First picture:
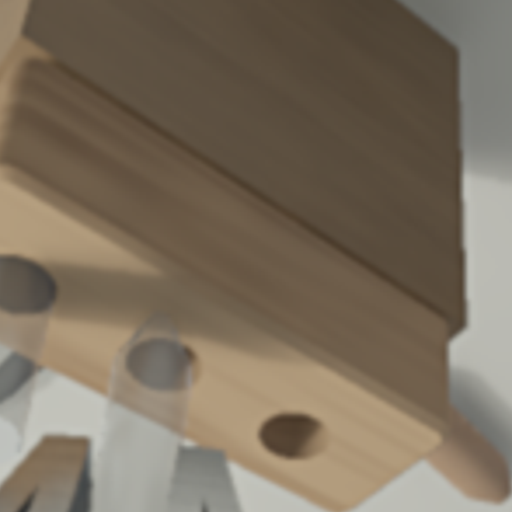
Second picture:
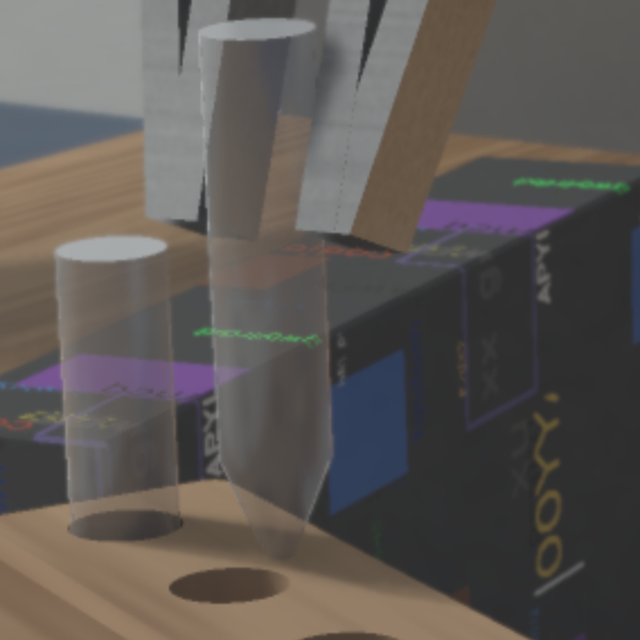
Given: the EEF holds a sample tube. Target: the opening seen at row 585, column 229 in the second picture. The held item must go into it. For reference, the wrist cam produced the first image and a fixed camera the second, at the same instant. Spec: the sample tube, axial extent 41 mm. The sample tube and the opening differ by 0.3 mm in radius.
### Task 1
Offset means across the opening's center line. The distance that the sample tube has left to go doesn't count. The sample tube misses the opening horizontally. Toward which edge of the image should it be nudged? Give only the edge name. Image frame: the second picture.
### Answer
left
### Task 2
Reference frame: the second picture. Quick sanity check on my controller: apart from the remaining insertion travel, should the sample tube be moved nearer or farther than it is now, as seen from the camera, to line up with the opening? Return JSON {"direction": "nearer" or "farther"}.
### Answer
{"direction": "nearer"}
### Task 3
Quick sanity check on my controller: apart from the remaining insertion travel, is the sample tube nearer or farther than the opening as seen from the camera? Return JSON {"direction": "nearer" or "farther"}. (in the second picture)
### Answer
{"direction": "farther"}
